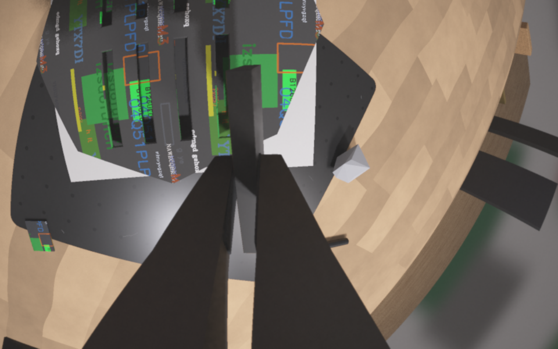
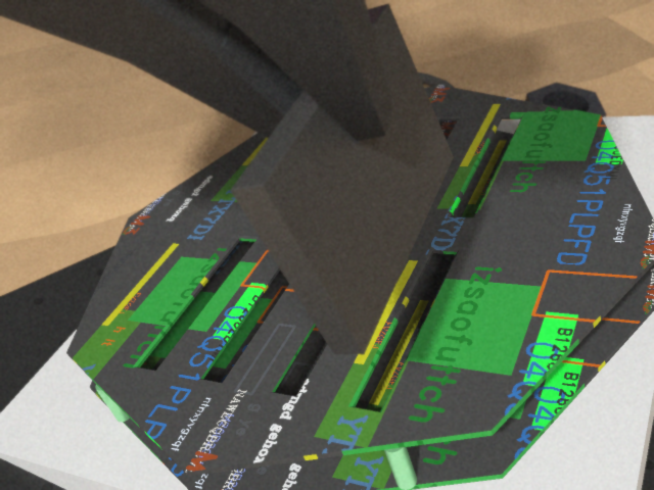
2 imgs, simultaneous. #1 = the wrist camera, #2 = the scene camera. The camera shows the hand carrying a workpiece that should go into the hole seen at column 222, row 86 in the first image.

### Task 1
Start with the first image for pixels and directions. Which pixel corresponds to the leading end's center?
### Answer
(255, 134)
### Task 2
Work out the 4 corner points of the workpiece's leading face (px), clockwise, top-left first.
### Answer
(244, 65), (260, 64), (266, 194), (252, 195)
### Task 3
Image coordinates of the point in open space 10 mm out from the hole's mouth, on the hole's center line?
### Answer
(221, 87)
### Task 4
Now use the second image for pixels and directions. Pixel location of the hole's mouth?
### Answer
(408, 320)
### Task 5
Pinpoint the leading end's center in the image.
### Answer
(400, 245)
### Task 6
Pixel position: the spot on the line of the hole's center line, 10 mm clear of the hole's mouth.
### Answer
(400, 293)
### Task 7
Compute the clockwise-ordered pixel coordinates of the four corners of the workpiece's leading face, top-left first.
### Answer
(427, 161), (453, 158), (364, 355), (334, 354)
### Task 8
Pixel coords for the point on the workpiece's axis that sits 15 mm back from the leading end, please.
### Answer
(372, 190)
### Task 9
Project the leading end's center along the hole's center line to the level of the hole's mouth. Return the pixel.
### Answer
(439, 383)
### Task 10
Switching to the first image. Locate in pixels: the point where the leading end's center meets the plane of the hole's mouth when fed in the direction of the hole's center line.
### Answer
(250, 117)
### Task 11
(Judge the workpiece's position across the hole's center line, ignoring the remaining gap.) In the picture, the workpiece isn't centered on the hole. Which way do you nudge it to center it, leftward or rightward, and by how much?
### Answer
Leftward, 15.4 mm
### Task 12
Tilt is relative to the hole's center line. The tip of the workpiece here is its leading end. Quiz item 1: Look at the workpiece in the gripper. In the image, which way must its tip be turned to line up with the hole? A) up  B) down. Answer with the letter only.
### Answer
B
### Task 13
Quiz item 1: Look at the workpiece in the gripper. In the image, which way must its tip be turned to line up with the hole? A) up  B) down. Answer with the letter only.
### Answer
B
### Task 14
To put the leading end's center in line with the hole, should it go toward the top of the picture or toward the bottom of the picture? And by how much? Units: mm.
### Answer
19.4 mm up
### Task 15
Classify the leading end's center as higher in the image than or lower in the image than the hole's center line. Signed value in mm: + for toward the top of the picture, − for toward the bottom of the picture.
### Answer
-19.4
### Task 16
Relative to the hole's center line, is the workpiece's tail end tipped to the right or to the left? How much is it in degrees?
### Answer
8.1 degrees left
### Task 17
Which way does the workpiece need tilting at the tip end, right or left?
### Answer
Left
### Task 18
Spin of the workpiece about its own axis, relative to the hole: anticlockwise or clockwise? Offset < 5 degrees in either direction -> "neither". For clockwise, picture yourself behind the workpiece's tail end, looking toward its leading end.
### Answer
neither
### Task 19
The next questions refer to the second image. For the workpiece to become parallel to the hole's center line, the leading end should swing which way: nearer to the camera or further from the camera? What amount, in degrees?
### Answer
1.1 degrees further
